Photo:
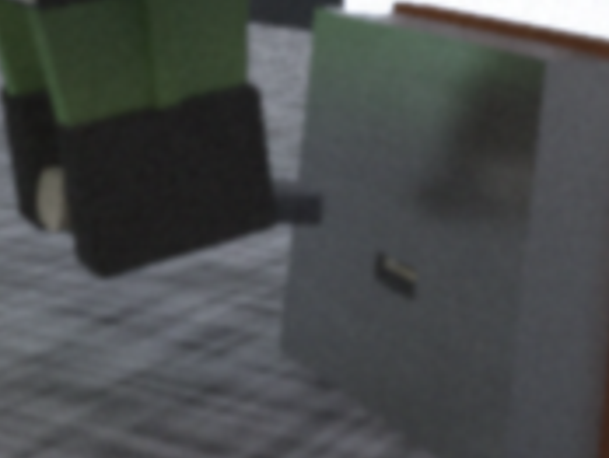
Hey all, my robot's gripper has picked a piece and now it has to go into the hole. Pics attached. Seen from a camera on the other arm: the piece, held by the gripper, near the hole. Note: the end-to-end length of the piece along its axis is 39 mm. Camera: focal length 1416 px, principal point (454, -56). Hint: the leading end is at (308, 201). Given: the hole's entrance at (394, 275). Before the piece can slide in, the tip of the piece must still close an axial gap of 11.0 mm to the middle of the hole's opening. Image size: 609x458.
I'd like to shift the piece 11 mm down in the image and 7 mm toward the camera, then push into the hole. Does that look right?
No. Tilt the piece's rear end 4° toward the camera, pivoting on its leading end. Then make that move, and guide it straight in.
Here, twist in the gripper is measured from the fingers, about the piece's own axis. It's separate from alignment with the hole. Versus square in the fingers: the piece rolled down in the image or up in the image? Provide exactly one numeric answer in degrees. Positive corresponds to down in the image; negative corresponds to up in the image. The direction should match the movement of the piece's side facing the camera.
0
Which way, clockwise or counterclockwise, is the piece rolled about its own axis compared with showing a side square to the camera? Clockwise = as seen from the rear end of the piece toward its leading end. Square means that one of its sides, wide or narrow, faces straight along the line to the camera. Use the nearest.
Clockwise
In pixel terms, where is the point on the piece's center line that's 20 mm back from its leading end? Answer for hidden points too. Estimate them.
(181, 200)
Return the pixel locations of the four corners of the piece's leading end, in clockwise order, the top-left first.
(294, 178), (325, 195), (322, 225), (291, 207)
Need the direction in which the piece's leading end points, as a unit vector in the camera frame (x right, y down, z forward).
[0.87, 0.09, 0.48]
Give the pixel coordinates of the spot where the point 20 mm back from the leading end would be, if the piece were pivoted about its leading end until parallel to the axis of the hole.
(184, 203)
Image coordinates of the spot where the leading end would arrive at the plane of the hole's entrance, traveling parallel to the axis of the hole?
(371, 200)
